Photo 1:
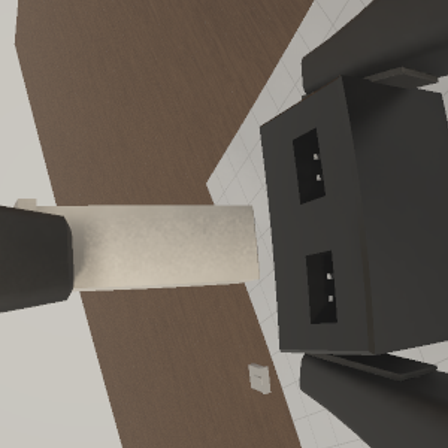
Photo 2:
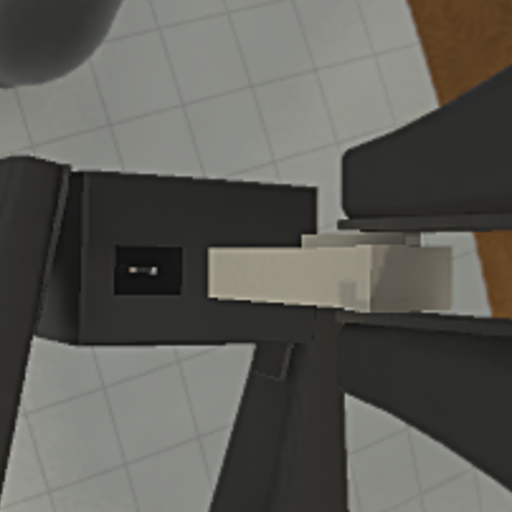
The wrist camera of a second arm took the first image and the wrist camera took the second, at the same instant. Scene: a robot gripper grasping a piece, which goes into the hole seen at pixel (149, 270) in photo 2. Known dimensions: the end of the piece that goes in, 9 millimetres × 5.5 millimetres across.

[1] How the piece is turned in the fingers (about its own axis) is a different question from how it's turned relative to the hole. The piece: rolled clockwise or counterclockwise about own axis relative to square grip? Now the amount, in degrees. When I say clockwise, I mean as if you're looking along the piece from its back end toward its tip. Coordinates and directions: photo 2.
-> counterclockwise, 1°
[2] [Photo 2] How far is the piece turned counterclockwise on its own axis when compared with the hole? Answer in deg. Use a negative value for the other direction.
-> +1
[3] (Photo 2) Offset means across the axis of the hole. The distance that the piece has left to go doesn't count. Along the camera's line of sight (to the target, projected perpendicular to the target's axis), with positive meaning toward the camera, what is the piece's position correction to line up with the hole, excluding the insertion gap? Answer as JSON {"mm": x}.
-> {"mm": 6.0}
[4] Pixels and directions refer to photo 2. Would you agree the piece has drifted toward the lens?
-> No
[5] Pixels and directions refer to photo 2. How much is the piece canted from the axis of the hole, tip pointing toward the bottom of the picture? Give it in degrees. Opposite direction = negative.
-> 0
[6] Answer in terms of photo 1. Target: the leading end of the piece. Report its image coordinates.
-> [247, 245]
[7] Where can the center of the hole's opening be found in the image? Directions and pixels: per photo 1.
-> [321, 288]
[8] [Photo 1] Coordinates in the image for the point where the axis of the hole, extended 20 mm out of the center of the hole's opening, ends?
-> [186, 297]
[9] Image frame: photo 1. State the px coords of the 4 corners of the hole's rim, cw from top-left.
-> [305, 255], [331, 250], [337, 322], [310, 324]
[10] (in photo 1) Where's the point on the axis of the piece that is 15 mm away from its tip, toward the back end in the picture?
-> [134, 248]
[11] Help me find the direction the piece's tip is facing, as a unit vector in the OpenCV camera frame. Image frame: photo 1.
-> [0.97, 0.00, 0.24]
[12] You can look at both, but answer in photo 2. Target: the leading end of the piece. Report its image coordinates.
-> [240, 273]
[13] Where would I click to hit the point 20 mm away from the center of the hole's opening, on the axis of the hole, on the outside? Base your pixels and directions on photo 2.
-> [240, 275]
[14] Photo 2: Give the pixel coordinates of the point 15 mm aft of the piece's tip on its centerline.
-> [321, 275]
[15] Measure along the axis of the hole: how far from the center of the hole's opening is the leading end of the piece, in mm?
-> 11.1 mm
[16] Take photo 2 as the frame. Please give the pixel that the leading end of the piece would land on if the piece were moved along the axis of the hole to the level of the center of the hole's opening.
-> [191, 270]
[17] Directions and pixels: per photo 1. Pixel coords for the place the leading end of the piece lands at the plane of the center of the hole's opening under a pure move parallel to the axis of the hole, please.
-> [316, 243]
